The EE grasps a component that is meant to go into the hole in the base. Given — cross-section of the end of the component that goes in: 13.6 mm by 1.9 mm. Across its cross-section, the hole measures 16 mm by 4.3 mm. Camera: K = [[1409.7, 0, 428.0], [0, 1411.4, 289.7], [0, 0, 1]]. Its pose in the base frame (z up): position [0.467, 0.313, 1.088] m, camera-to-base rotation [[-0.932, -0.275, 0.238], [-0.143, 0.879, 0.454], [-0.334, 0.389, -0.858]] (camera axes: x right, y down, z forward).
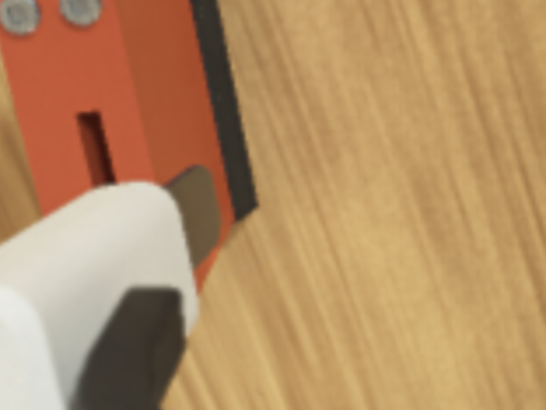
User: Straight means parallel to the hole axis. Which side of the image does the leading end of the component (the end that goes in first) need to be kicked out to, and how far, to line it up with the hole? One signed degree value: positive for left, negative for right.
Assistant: 2°

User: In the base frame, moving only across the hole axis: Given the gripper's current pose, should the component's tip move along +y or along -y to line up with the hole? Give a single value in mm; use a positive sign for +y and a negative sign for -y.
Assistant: -3.0

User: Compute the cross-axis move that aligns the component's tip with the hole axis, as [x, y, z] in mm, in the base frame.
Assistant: [19.6, -3.0, 5.9]

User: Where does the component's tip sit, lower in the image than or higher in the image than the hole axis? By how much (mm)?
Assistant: 5.9 mm lower

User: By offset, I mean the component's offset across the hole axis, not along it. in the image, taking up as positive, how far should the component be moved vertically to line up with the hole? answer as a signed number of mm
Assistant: +5.9 mm

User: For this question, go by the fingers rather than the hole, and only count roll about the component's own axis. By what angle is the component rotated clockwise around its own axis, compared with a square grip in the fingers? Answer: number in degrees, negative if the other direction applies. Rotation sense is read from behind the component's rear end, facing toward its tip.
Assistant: -10

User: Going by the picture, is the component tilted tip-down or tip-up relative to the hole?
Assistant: tip-down

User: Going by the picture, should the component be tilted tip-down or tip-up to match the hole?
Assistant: tip-up

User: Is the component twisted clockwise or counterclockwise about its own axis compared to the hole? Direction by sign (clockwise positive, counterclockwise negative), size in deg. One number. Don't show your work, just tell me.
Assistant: -2

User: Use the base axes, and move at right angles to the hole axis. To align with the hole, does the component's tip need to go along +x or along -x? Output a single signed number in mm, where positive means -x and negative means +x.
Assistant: -19.6
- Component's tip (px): [213, 197]
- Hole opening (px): [98, 157]
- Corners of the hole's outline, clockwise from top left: [74, 113], [99, 110], [121, 200], [96, 203]
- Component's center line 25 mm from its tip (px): [181, 225]
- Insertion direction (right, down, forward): [0.02, -0.37, 0.93]
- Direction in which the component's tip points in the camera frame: [0.05, -0.24, 0.97]
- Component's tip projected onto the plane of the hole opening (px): [216, 191]
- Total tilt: 8 degrees
